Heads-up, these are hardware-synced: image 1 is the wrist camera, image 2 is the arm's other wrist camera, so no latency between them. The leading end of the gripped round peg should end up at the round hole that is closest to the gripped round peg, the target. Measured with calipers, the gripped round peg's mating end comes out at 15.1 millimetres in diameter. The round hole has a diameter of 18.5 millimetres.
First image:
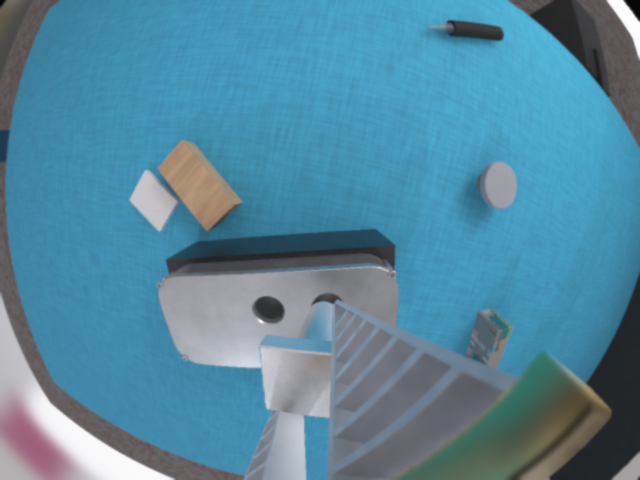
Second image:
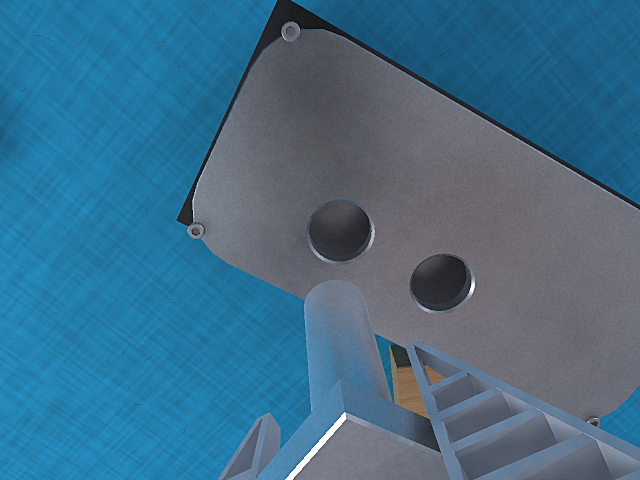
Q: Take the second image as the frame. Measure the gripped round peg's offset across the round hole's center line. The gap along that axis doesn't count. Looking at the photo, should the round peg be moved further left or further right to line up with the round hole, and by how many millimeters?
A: Further right, 4.5 mm
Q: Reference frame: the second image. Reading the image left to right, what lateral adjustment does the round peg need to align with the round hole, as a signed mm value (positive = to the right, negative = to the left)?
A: +4.5 mm
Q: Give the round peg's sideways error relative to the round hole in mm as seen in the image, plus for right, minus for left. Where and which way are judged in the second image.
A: -4.5 mm
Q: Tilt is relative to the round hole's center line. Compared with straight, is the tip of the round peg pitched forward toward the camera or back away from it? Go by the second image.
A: The tip is pitched forward toward the camera.
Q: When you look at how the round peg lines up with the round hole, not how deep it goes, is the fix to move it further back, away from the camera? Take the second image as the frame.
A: No
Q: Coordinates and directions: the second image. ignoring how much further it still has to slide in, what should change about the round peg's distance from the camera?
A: make it closer
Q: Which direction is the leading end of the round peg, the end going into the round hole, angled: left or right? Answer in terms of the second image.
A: left
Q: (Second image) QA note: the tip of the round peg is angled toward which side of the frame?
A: Left
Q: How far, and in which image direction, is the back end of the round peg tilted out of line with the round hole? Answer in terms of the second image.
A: 2° to the right
